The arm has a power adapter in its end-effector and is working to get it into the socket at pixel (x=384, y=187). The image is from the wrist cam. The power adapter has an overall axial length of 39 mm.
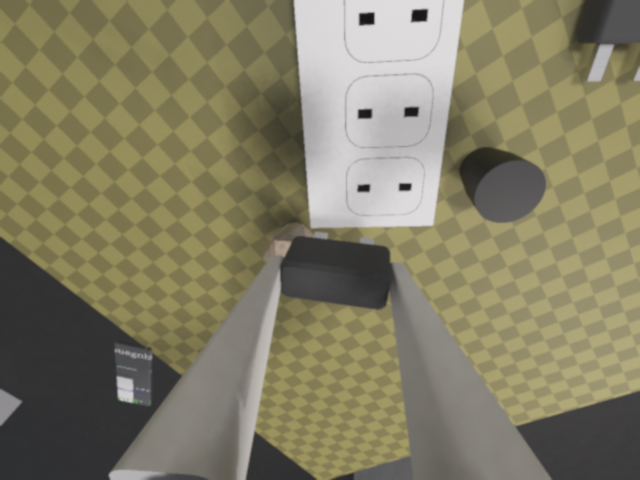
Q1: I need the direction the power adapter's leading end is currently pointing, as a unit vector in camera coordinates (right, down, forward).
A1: [0.17, -0.49, 0.85]
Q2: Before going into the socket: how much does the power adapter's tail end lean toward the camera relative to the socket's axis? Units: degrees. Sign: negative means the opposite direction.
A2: +2
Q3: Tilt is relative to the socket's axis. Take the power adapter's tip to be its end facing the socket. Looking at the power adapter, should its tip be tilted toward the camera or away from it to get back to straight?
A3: toward
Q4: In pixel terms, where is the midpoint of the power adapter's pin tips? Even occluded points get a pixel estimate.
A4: [344, 238]
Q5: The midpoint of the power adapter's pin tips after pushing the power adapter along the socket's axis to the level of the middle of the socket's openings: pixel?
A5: [343, 210]
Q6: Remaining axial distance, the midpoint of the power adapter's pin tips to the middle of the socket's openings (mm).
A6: 31.6 mm
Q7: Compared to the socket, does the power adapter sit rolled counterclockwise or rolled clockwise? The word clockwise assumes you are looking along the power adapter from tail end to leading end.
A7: Clockwise
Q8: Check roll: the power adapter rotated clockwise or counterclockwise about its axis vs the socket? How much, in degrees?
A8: Clockwise, 5°
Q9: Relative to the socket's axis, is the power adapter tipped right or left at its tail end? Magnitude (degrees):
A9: Left, 6°
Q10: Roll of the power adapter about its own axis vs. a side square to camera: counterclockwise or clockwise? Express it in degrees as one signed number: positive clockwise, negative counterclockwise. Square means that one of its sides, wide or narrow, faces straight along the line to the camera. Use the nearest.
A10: -7
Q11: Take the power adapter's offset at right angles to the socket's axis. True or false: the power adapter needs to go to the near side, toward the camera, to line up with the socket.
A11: True
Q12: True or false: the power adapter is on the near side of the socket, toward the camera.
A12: False
